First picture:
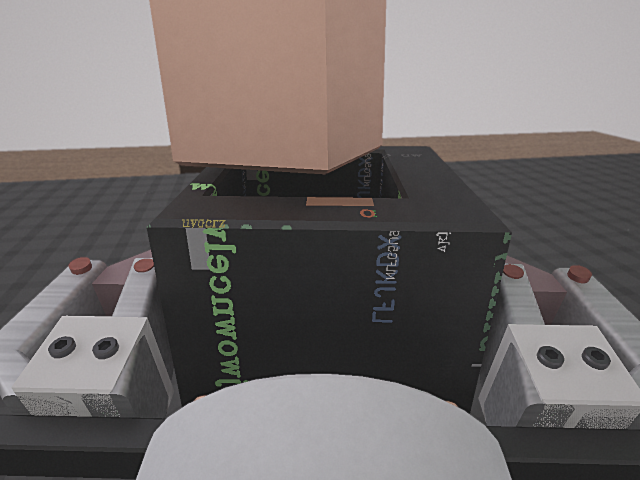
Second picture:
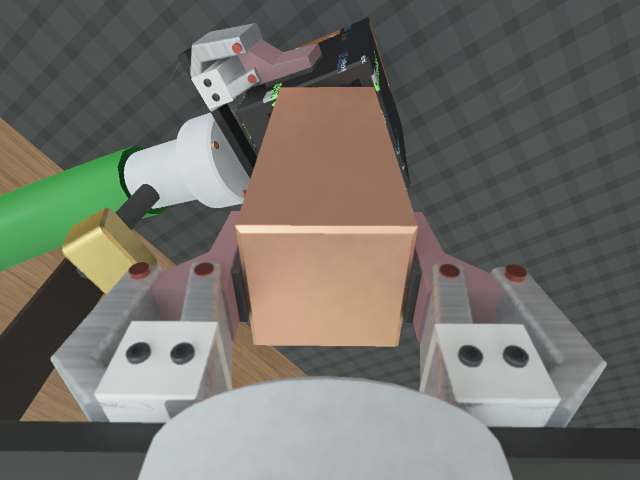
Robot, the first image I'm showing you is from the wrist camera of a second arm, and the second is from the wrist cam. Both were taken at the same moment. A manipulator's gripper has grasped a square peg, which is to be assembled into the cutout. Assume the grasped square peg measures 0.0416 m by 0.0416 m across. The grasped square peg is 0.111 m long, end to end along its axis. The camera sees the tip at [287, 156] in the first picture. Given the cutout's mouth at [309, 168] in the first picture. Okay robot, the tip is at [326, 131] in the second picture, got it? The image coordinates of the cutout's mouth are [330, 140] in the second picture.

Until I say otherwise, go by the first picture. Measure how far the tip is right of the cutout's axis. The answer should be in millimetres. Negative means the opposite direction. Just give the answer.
-6
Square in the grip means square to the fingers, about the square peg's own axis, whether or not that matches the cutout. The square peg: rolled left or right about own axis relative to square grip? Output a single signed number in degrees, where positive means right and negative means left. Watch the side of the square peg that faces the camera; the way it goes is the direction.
0
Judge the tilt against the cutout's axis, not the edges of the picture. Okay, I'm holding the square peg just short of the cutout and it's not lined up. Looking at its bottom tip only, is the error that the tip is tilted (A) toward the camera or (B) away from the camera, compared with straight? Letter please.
A
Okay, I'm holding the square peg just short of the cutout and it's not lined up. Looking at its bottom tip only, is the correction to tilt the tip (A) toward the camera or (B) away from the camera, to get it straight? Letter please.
B
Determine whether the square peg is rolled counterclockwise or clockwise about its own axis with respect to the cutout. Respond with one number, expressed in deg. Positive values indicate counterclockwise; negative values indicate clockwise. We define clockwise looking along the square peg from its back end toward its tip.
-22
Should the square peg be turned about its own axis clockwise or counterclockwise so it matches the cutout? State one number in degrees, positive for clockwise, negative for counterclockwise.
-22
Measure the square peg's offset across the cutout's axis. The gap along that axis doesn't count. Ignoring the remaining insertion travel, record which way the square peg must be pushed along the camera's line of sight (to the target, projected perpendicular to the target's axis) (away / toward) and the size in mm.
Toward, 1 mm
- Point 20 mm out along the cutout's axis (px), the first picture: [309, 90]
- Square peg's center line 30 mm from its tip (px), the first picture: [280, 34]
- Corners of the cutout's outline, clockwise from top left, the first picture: [244, 148], [381, 150], [404, 196], [207, 194]
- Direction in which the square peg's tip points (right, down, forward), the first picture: [0.02, 0.94, 0.35]
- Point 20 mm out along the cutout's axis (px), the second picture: [327, 160]
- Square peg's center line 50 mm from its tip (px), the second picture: [326, 181]
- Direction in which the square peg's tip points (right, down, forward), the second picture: [0.02, -0.59, 0.81]
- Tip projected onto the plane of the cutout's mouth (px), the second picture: [327, 128]
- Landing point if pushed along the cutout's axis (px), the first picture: [287, 167]
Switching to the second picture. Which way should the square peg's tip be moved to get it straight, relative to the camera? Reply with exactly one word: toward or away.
toward
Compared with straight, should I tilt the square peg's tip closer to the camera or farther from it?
Closer to the camera.
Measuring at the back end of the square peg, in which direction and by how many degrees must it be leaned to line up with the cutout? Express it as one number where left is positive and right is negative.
+4°
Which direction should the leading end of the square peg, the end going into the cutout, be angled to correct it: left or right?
right
